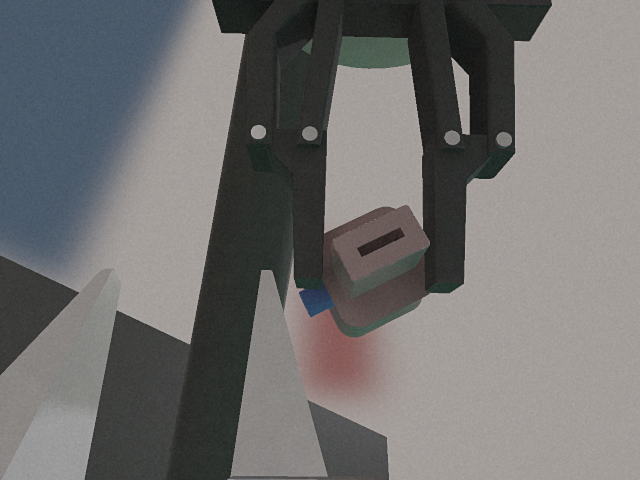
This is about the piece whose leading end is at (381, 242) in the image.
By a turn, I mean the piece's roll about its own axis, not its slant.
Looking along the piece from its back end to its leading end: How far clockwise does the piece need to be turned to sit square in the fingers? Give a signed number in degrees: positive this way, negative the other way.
-28

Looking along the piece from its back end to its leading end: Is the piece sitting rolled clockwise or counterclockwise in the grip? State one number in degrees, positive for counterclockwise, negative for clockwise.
-28

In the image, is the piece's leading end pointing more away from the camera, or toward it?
Toward
